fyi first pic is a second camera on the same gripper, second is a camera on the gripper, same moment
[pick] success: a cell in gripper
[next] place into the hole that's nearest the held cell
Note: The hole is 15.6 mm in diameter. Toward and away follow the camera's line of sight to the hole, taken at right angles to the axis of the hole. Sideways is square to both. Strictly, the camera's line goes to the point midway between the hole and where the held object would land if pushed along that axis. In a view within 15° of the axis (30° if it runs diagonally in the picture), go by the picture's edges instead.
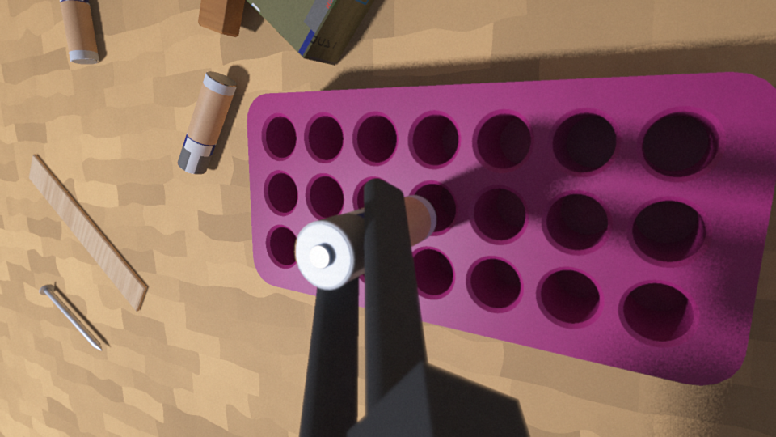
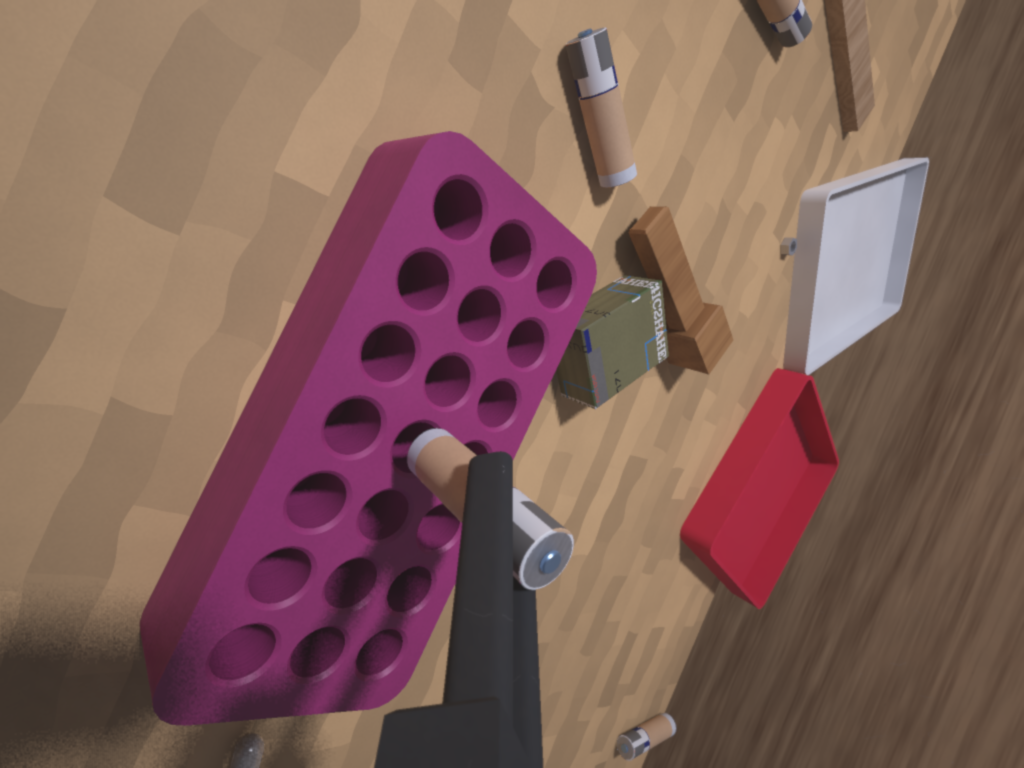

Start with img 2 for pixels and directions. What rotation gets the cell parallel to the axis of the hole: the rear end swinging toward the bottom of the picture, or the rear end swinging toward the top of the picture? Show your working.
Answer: Tip at (430, 452)
50 mm back along its center line: (548, 560)
If it were straight, that would be at (556, 540)
The difference has a component of 20.5 px toward the bottom of the picture
At about 5.05 px/mm, that's 20.5 / 5.05 = 4.1 mm
Its rear end leans asin(4.1 / 50) = 5° that way, so its tip points toward the top of the picture
Answer: up

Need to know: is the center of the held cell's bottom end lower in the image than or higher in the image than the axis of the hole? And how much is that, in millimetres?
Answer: higher, 1.3 mm

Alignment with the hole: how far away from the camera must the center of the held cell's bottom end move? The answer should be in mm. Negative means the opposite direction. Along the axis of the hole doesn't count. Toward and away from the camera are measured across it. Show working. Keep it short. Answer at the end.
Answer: Img 2: tip at (430, 452), hole at (418, 449)
Img 1: tip at (414, 218), hole at (431, 208)
Let g be the gap along the axis, d the offset away from img 2's camera, and s the offset downward in img 2
s ≈ -1.3 mm
In img 2 it looks 3.1 mm out along the axis: 0.6 g + 0.8 d + 0.01 s = 3.1
In img 1 it looks 5.9 mm out along the axis: 0.44 g - 0.52 d - 0.74 s = 5.9
Solving: g = 8.4 mm, d = -2.4 mm
Answer: 2.4

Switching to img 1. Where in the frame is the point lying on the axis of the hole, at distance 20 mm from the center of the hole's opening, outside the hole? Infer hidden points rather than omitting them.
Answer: (401, 218)

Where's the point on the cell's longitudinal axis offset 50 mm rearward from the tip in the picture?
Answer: (322, 255)

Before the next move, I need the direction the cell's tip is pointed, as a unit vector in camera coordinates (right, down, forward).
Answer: [0.42, -0.15, 0.89]

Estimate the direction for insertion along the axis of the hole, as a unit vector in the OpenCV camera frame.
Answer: [0.50, -0.16, 0.85]

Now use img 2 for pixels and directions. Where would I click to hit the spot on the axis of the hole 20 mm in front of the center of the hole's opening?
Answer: (456, 476)

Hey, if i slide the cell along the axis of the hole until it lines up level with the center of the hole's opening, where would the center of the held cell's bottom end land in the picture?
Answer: (415, 441)

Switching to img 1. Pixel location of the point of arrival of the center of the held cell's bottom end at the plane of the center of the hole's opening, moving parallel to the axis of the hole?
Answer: (426, 214)
